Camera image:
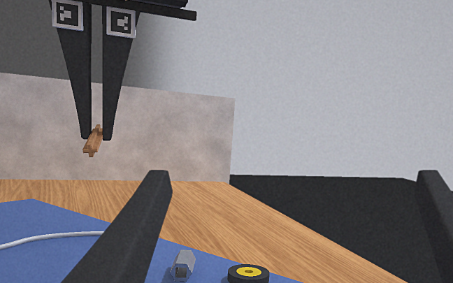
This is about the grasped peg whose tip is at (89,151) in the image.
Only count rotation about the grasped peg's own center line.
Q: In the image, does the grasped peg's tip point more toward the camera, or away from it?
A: Toward
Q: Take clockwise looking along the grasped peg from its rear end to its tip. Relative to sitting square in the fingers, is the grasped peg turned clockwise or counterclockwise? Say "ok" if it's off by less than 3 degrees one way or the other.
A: Clockwise
